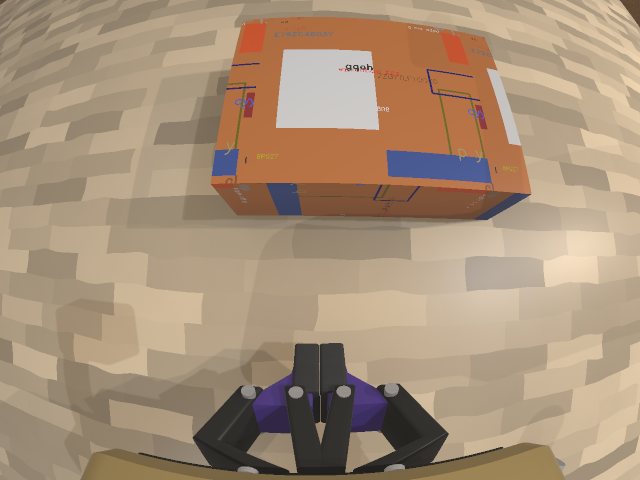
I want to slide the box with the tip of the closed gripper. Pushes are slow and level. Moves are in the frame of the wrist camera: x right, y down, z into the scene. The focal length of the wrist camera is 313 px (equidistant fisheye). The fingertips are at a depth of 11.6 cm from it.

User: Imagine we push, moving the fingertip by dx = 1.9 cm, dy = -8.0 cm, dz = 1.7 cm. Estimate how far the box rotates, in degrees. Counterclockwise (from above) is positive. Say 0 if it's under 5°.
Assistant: 0

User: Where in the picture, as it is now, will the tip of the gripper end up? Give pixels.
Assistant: (362, 165)

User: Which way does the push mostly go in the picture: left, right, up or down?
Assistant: up

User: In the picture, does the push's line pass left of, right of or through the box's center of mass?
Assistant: Through it

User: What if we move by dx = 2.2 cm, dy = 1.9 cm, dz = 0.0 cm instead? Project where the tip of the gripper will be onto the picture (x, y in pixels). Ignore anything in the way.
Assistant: (373, 401)
